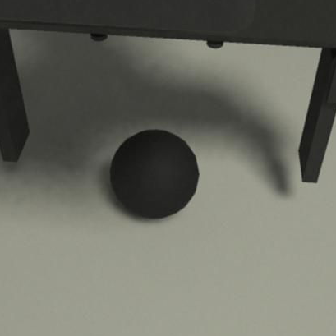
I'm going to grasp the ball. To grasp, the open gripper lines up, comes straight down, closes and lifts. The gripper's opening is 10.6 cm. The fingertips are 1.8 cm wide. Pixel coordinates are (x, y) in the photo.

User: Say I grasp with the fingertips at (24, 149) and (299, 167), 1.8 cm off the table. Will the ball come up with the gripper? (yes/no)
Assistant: yes
